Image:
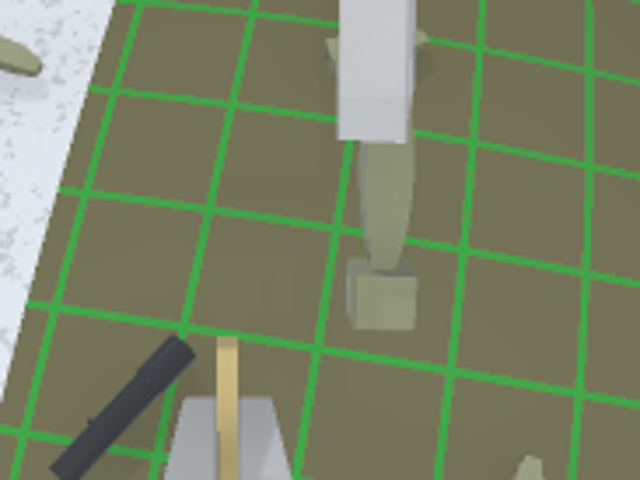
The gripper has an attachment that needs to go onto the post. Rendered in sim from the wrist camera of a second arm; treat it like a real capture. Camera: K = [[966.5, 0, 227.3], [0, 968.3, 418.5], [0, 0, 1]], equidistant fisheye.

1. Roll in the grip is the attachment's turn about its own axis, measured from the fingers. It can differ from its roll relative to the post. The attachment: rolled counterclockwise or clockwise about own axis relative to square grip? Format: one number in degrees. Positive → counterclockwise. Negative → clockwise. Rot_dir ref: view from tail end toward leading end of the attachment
+11

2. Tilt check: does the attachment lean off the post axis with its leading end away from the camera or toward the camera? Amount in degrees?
Toward, 1°

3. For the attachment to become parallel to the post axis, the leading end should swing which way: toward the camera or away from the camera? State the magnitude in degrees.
Away, 1°

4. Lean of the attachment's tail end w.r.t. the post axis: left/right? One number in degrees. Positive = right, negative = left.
0

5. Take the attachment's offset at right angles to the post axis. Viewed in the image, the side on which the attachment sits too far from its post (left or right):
Right

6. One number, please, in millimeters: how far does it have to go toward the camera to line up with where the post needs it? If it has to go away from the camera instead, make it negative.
+11 mm

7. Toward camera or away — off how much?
11 mm away from the camera.
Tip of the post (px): (227, 342)
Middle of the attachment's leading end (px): (379, 319)
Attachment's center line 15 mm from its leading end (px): (383, 221)
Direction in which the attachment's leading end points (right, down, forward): [0.00, 0.92, 0.38]

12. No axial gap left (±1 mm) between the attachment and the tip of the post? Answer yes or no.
Yes
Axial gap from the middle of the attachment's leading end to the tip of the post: 0 mm
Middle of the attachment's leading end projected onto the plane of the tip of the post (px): (378, 322)
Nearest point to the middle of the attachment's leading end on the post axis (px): (227, 339)
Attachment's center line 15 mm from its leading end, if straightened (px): (384, 221)
